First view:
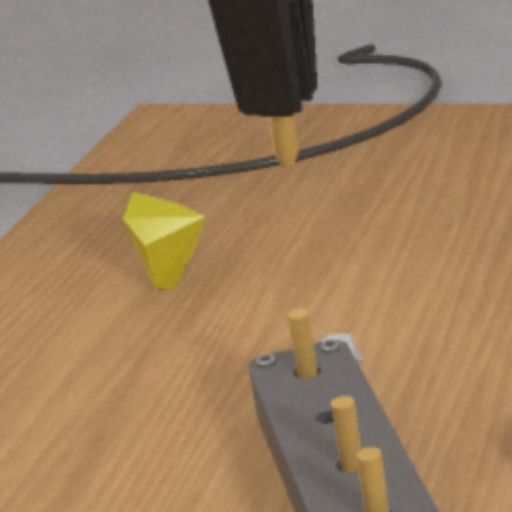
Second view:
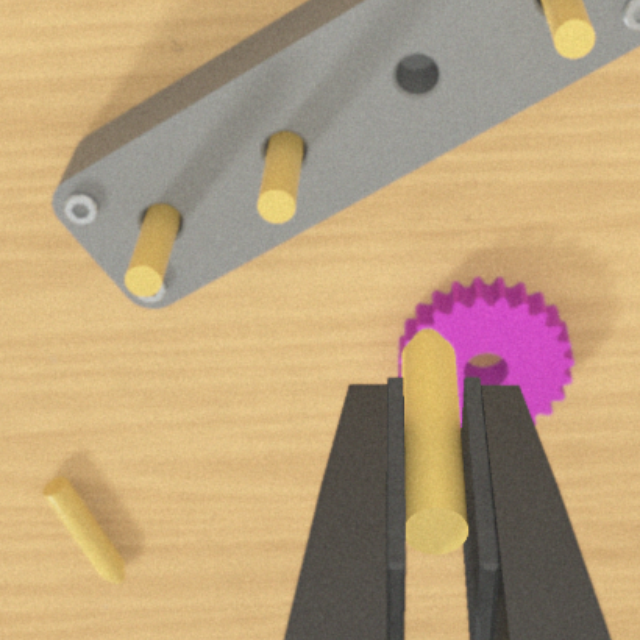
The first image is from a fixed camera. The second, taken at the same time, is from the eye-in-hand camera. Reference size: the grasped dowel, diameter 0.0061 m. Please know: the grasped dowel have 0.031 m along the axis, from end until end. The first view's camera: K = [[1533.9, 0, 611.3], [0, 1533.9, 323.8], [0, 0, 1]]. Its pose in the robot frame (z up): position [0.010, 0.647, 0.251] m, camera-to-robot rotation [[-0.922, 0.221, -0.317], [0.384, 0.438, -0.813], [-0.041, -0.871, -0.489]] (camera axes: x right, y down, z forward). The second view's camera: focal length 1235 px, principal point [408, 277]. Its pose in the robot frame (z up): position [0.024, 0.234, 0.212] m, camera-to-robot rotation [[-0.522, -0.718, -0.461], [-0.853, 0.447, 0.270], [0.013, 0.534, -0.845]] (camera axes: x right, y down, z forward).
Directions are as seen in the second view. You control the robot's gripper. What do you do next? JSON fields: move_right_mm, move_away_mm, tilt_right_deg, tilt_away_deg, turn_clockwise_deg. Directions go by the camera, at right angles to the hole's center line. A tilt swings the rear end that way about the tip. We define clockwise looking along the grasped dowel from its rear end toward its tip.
{"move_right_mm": 0.2, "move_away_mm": 0.3, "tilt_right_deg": 0, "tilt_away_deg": -1, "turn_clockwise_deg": 0}
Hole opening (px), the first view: [328, 415]
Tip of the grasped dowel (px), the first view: [288, 165]
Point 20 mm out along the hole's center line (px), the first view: [319, 354]
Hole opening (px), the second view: [417, 75]
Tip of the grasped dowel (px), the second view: [427, 338]
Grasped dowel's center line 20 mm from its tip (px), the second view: [432, 453]
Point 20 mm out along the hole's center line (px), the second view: [419, 127]
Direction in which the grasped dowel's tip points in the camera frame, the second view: [-0.01, -0.54, 0.84]
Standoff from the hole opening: 77.1 mm
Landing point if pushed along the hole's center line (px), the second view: [416, 74]
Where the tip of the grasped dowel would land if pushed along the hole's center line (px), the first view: [327, 415]
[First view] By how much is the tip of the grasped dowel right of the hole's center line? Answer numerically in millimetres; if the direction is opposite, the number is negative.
-0.3
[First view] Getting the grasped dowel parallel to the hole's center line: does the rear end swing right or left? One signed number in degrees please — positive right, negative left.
-1
